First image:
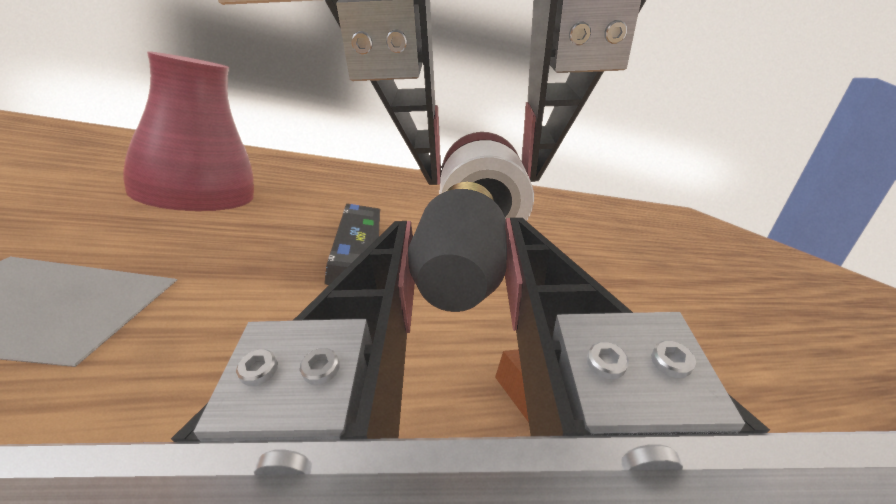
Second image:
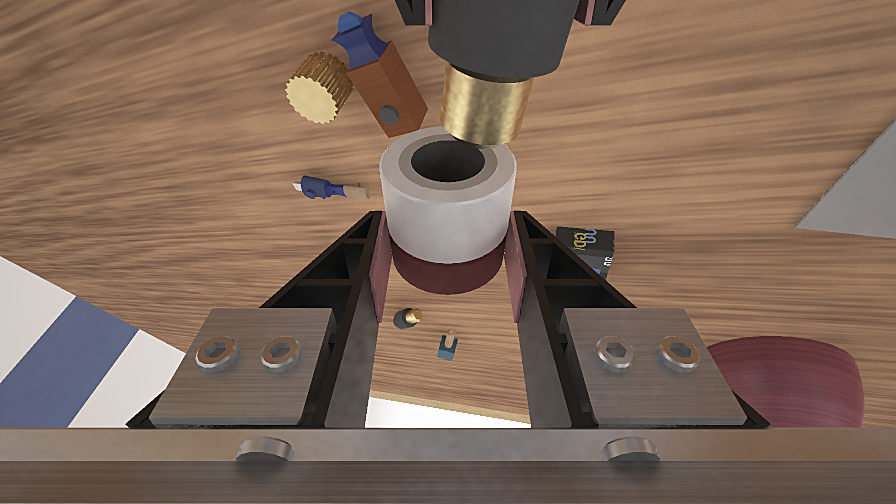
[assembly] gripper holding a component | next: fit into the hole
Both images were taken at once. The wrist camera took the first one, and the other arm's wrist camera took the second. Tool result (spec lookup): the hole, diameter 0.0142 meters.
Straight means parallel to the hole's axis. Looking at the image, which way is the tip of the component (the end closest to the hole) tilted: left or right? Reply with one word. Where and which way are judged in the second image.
left
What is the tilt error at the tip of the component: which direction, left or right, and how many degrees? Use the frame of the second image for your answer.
Left, 7°
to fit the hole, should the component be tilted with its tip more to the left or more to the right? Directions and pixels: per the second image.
right
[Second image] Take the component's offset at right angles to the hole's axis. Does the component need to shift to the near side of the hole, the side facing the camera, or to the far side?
far
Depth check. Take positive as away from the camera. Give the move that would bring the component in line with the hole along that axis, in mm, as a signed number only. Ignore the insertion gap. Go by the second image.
+2.7
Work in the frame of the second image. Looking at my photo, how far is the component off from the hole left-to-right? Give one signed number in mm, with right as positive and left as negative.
+5.3 mm
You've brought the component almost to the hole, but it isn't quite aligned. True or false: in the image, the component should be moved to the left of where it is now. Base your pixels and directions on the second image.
True
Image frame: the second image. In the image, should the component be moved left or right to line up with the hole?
Left
